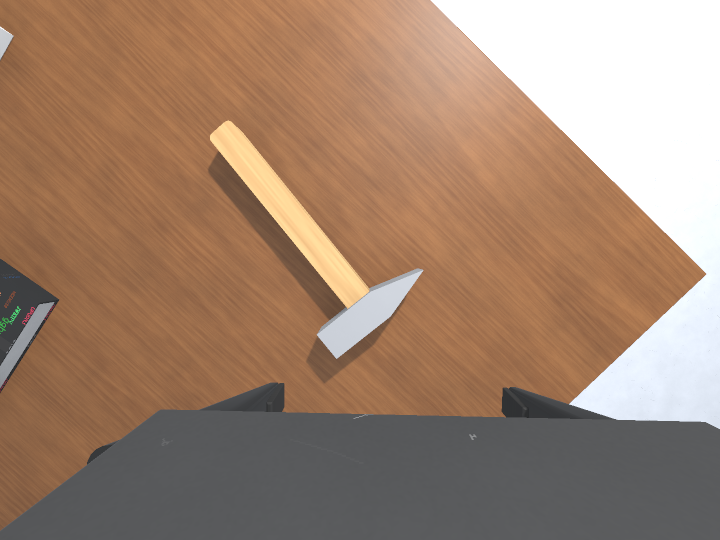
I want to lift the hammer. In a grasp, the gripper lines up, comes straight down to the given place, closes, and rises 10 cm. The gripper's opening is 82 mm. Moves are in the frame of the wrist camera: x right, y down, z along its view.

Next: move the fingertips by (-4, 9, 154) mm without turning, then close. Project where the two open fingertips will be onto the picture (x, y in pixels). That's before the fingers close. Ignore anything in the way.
(324, 331) and (413, 332)

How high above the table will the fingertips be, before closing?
15 mm

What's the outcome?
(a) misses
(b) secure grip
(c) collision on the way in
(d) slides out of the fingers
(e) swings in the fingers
c

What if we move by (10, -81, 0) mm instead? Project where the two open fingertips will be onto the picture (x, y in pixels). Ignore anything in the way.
(310, 182) and (527, 183)

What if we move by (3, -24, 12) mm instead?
(300, 324) and (494, 327)
